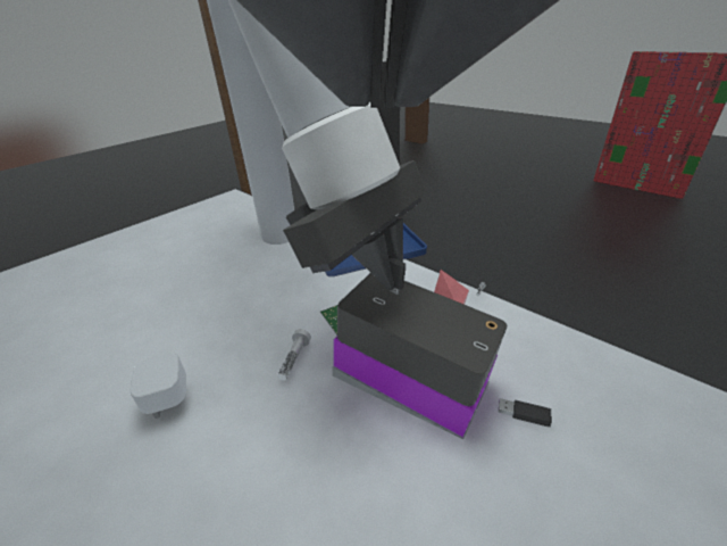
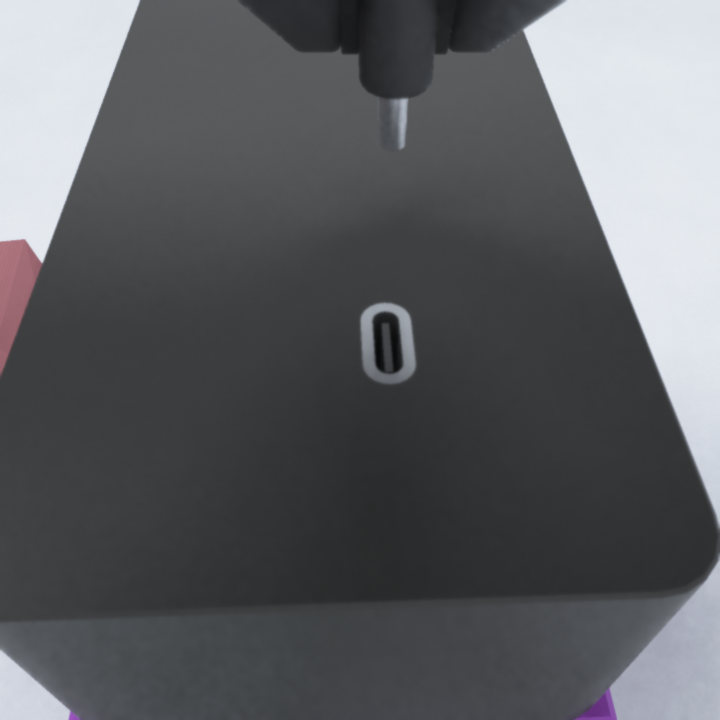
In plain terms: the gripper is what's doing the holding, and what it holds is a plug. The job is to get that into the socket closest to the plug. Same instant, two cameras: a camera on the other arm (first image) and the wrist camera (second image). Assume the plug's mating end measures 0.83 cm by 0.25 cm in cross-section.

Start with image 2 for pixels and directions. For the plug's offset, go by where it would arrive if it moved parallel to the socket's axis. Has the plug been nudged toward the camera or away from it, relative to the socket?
Away from it
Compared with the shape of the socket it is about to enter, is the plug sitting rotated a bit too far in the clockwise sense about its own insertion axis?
Yes
